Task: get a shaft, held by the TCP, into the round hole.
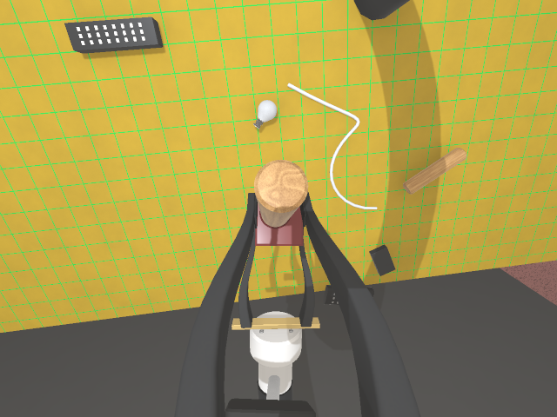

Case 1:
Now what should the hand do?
It's lined up and straight, so slide it straight in.
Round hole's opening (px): (275, 212)
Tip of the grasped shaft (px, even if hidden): (275, 213)
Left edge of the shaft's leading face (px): (263, 213)
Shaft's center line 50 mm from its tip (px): (277, 205)
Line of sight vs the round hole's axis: 7°
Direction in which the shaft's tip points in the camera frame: [-0.06, 0.14, 0.99]
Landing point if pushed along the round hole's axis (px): (275, 213)
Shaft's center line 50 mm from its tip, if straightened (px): (277, 205)
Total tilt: 0°
